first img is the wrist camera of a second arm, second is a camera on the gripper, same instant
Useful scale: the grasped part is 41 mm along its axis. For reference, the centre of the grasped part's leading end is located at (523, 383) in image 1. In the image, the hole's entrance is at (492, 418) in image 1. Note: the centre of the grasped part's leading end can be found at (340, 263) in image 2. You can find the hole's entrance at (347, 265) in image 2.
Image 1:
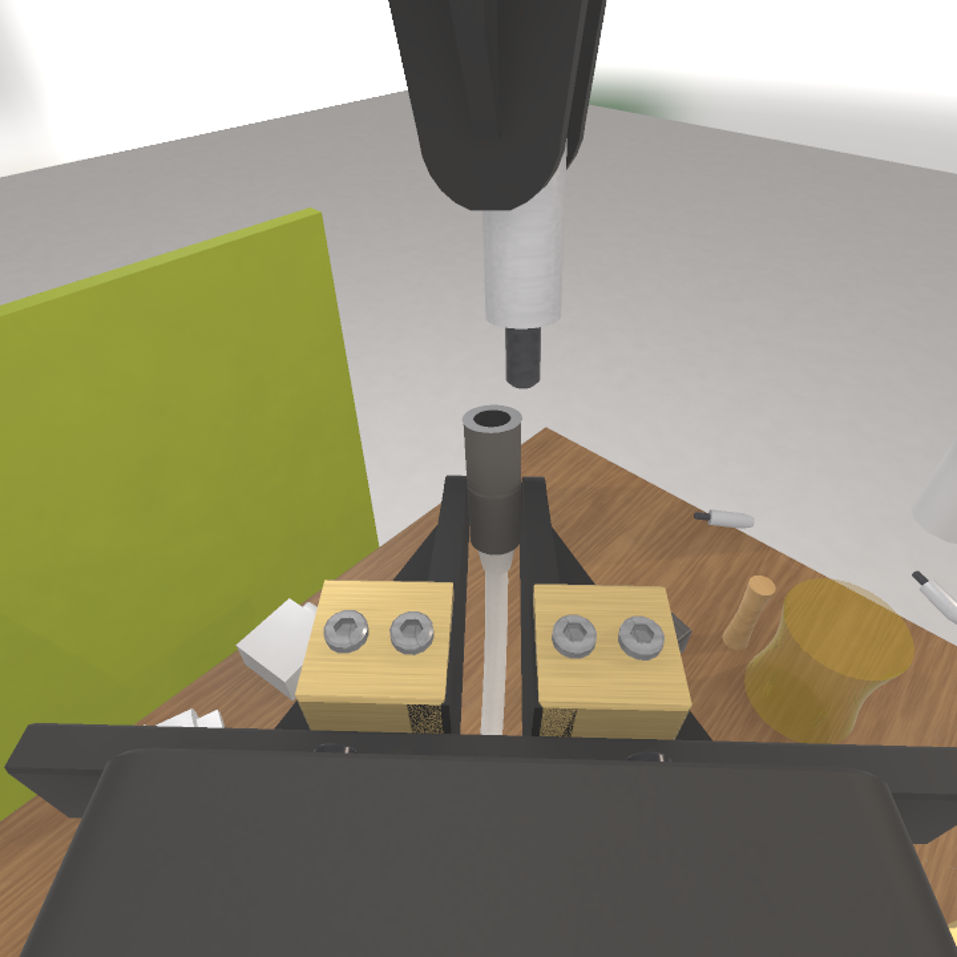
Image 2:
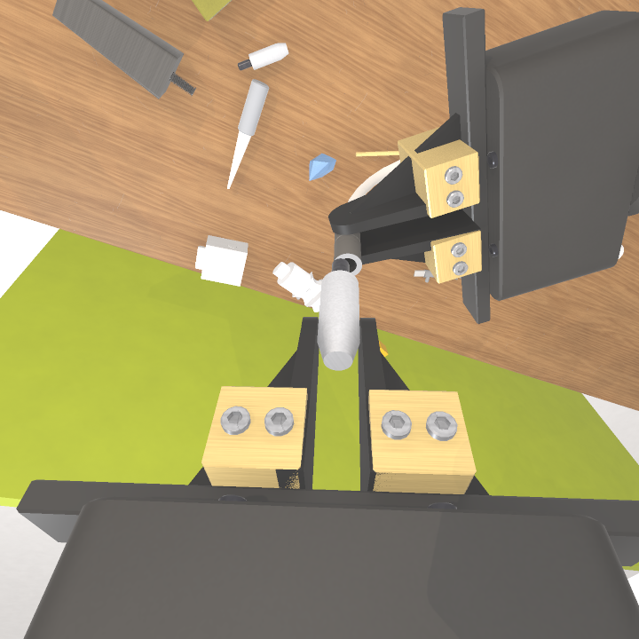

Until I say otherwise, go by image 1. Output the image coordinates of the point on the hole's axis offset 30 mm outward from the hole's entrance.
(486, 224)
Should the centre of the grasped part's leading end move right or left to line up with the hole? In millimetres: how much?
left, 5.1 mm
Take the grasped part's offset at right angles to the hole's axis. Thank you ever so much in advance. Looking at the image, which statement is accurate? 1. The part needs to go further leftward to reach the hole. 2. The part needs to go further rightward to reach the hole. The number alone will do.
1
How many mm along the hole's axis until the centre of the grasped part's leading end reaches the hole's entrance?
5.5 mm
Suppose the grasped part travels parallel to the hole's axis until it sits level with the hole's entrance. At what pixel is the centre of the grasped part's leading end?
(523, 414)
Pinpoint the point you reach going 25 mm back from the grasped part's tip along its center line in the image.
(523, 216)
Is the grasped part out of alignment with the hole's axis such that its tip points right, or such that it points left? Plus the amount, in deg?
0°
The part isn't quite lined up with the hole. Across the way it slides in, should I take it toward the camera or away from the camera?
toward
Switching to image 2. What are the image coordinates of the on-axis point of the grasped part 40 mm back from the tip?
(338, 357)
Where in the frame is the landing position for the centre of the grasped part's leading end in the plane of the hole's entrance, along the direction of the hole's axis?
(340, 254)
